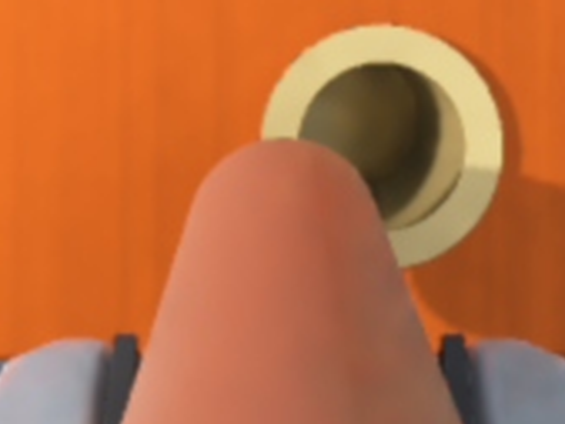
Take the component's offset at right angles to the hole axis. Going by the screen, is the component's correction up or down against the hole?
The correction is up on the screen.
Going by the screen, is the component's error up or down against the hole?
The error is down on the screen.
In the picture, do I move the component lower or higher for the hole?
Move it higher in the picture.
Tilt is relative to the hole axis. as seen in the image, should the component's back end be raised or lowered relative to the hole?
it should be raised.
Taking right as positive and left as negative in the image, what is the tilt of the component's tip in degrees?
2°
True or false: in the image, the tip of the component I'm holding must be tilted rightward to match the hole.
False
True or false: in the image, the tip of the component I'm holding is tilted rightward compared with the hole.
True
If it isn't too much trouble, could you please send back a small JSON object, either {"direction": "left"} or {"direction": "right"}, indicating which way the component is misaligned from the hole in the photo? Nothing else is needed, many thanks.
{"direction": "left"}
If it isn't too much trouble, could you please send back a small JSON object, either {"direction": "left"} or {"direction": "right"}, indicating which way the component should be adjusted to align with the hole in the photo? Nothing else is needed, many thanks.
{"direction": "right"}
